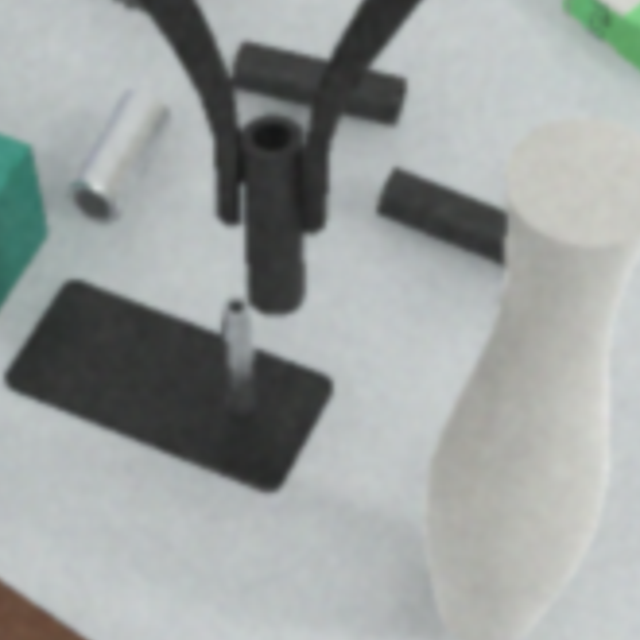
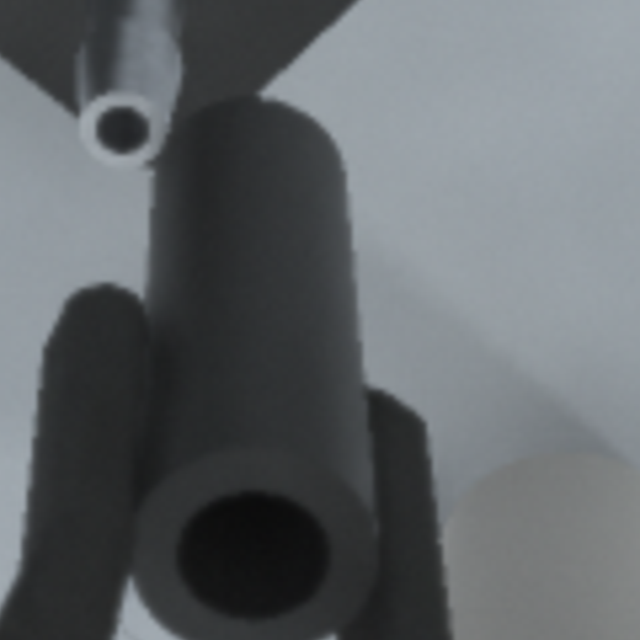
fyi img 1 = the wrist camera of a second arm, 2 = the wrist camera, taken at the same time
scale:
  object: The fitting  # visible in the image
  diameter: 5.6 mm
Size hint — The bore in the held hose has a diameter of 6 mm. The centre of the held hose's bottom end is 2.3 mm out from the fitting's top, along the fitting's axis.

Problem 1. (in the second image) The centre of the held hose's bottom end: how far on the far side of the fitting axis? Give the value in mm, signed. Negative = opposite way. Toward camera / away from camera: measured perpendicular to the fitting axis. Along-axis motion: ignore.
1.3
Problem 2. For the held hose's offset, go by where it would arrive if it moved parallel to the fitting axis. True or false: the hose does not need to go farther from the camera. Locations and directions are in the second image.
True
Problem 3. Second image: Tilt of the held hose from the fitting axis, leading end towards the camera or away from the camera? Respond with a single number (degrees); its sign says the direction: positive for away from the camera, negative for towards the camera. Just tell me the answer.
6
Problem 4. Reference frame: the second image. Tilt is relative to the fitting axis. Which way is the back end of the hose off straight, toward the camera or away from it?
Toward the camera, by 6°.
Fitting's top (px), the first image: [236, 306]
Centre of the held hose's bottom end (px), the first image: [276, 296]
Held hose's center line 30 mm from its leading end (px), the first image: [272, 156]
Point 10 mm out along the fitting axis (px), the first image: [234, 268]
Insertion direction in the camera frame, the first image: [0.01, 0.44, 0.90]
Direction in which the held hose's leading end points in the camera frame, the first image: [0.02, 0.53, 0.85]
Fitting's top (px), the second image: [122, 130]
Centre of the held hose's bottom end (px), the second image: [249, 184]
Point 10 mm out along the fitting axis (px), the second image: [110, 235]
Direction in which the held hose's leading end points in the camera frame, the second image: [0.01, -0.52, 0.85]
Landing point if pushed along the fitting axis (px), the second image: [250, 161]
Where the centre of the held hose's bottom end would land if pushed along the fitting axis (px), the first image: [276, 304]
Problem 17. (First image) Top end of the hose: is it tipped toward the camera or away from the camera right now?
away
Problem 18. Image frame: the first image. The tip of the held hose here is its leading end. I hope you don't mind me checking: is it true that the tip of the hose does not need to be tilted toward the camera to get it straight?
Yes
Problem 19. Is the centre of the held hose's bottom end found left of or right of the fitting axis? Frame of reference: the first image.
Right
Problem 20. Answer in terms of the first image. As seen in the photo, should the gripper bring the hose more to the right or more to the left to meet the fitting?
It should bring it more to the left.
